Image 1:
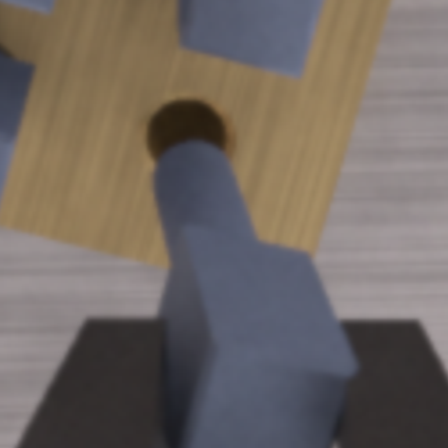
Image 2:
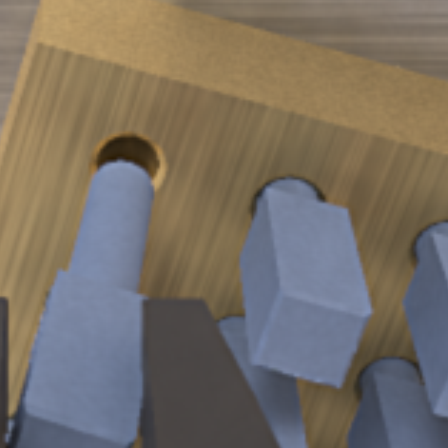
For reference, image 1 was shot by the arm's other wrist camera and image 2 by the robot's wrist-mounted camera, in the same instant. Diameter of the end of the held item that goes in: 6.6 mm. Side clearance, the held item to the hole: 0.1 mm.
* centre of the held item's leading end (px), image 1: (193, 181)
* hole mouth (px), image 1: (186, 140)
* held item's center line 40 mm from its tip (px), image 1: (257, 394)
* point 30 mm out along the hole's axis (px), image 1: (188, 273)
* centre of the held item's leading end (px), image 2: (122, 190)
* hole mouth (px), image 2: (127, 166)
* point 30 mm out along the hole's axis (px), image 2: (123, 324)
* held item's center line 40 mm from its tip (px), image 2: (70, 435)
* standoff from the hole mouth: 7.3 mm
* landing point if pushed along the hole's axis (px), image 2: (123, 157)
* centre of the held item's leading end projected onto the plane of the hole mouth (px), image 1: (192, 153)
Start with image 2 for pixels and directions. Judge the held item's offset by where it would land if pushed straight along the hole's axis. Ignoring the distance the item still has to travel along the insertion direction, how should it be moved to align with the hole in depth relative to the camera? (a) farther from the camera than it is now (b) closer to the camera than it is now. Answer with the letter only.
a
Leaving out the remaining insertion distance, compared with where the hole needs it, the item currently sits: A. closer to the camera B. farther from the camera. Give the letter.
A
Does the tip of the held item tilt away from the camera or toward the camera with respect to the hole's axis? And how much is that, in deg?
0°
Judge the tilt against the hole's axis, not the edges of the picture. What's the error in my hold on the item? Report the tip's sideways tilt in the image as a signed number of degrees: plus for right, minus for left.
5°
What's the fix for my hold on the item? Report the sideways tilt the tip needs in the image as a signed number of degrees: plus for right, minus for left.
-5°
